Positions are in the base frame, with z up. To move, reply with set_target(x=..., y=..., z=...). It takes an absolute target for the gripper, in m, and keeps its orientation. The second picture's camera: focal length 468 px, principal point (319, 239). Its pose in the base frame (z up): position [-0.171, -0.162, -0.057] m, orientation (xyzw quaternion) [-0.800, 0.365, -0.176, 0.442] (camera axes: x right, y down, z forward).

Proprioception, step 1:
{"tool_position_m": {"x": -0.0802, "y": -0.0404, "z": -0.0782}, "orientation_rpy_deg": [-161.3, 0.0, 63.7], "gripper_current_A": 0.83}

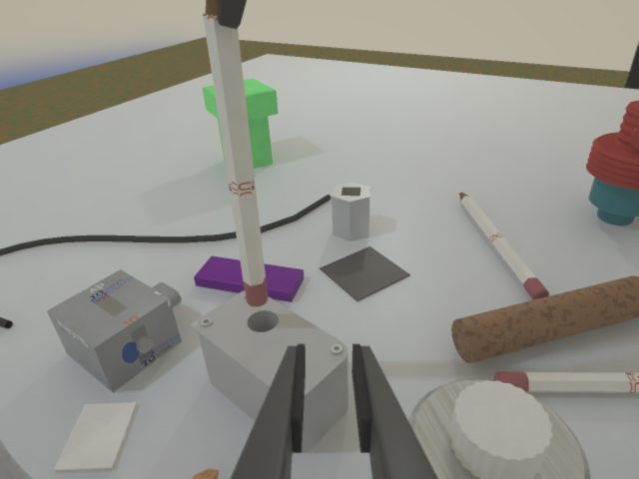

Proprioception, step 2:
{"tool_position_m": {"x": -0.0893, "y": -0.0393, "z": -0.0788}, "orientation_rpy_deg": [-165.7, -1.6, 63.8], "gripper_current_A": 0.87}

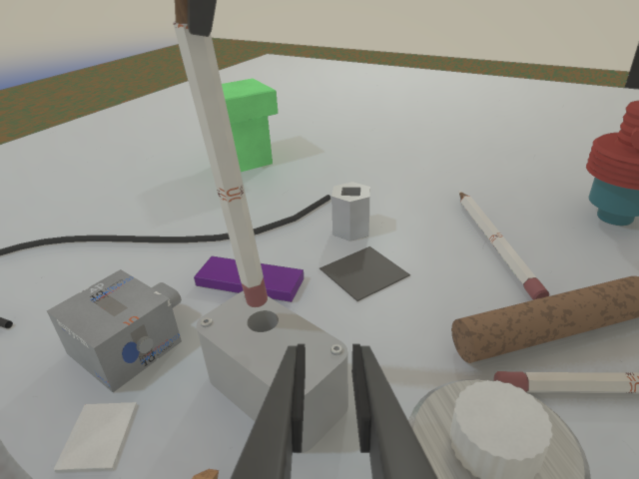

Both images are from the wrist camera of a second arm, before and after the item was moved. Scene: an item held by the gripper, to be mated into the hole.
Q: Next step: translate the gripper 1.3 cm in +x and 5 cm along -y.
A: set_target(x=-0.0763, y=-0.0893, z=-0.0788)
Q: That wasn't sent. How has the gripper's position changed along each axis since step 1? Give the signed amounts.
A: {"x": -0.0091, "y": 0.0011, "z": -0.0006}
